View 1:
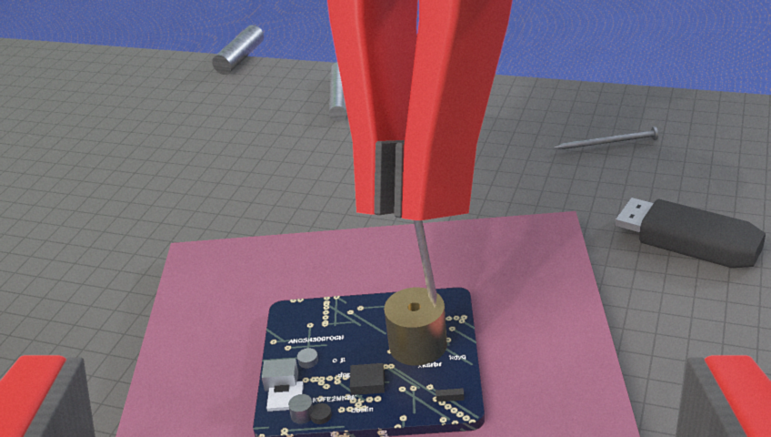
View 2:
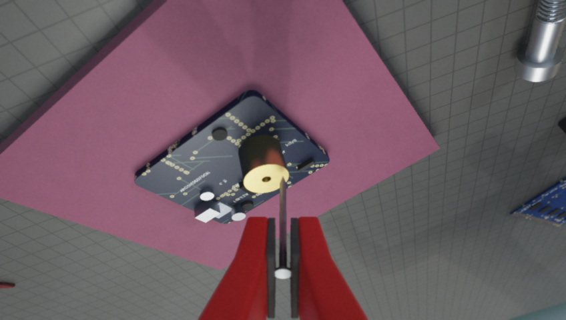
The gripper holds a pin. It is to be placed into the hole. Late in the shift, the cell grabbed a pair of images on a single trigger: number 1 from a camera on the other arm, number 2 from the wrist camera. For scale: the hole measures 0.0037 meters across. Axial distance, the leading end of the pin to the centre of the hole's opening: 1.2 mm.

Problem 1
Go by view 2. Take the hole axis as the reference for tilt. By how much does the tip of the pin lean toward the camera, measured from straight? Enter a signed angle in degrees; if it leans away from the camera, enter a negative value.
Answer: -9°

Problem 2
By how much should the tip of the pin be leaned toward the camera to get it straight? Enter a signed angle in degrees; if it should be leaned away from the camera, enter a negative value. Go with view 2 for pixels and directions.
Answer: 9°

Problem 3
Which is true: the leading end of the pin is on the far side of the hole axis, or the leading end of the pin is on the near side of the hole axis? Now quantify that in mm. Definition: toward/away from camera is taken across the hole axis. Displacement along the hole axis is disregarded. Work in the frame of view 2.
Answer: 1 mm to the near side

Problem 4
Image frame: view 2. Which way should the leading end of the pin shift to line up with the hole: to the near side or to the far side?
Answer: Far side

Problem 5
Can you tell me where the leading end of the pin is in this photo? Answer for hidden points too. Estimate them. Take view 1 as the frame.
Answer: [434, 307]

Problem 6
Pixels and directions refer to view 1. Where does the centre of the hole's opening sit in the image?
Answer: [414, 306]

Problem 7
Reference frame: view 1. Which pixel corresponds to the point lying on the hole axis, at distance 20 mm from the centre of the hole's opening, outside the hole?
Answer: [408, 251]

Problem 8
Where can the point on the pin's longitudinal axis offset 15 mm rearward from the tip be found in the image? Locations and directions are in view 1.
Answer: [425, 259]

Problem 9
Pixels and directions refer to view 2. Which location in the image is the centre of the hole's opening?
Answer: [266, 179]

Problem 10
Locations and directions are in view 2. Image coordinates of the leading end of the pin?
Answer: [283, 176]

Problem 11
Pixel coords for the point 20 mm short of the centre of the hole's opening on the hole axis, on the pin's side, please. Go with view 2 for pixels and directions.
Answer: [277, 225]

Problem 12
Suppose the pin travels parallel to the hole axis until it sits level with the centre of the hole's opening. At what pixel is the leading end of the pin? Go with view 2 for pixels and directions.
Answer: [282, 173]

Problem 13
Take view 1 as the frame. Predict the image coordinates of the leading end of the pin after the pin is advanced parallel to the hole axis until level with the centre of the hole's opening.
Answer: [435, 310]
